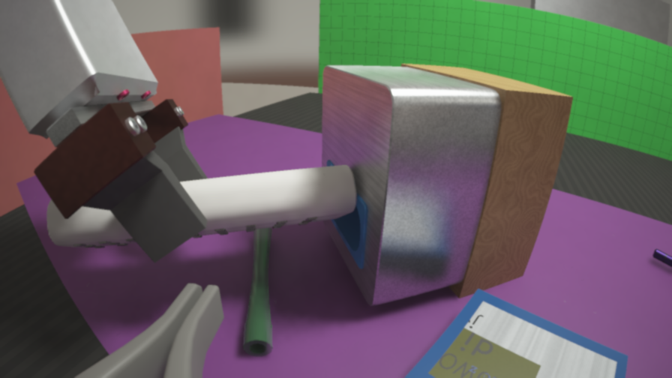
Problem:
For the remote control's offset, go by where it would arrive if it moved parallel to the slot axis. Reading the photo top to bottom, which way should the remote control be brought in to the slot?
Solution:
Toward the bottom
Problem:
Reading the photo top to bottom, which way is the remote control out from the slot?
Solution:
Toward the top
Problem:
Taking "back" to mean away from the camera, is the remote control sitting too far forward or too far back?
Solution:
too far forward
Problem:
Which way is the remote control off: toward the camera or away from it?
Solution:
Toward the camera, 2.7 mm.
